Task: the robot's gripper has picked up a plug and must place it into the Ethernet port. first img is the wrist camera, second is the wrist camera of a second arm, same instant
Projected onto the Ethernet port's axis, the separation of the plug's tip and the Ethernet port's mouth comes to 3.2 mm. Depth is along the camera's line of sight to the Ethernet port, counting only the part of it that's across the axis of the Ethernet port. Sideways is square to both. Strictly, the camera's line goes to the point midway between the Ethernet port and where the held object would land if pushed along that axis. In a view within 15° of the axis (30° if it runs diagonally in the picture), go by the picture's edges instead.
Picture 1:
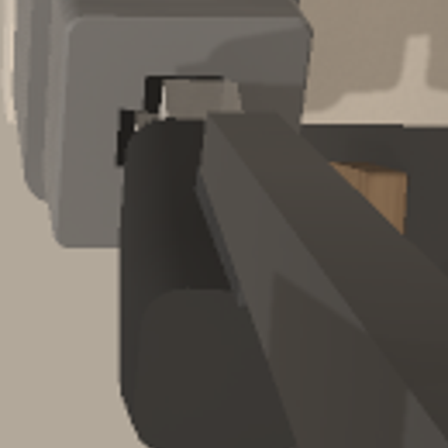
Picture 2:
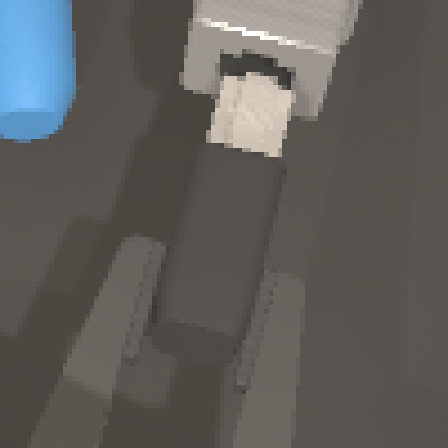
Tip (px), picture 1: (193, 139)
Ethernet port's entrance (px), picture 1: (179, 138)
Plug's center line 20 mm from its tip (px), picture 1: (204, 223)
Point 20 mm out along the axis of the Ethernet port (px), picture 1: (211, 224)
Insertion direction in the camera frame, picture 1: [0.03, -0.49, 0.87]
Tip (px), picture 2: (257, 93)
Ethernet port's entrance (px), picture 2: (255, 72)
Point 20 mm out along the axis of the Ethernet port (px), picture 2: (226, 180)
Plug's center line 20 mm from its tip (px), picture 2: (230, 196)
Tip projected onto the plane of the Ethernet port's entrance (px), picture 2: (261, 76)
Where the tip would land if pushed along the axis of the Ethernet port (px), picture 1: (188, 127)

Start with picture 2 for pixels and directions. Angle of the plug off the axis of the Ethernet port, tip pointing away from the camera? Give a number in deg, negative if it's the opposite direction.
6

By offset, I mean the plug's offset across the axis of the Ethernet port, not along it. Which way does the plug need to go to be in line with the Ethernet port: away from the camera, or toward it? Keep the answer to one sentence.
It needs to go toward the camera.

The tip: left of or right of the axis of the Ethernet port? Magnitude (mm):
1 mm right
